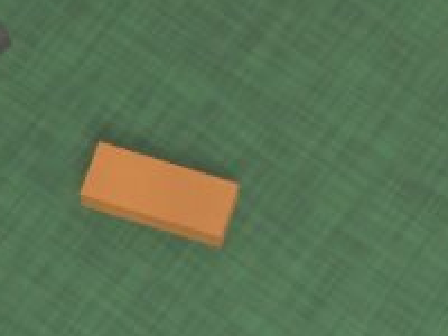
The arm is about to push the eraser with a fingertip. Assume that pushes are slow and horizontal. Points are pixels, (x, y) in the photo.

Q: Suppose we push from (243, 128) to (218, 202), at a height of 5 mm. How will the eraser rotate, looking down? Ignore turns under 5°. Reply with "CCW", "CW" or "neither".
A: CW
